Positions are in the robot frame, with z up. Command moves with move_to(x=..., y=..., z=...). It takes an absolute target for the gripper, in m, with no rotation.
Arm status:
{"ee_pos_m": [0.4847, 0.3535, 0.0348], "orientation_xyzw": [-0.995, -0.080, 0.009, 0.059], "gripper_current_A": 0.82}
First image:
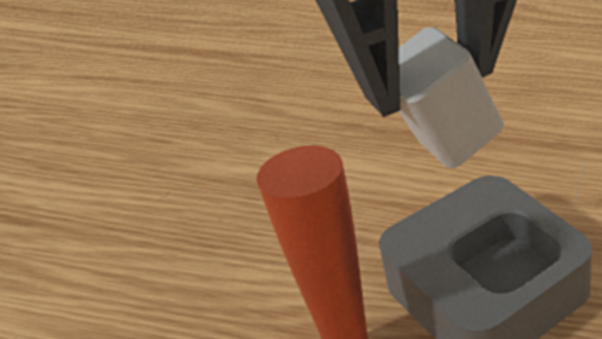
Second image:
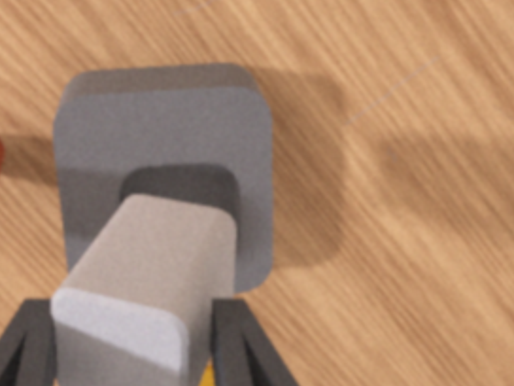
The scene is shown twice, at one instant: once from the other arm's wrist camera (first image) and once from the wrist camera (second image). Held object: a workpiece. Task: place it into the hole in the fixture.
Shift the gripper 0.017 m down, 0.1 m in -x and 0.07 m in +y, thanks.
move_to(x=0.3847, y=0.4235, z=0.0178)
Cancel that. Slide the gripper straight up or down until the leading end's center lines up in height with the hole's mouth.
move_to(x=0.4847, y=0.3535, z=-0.0024)
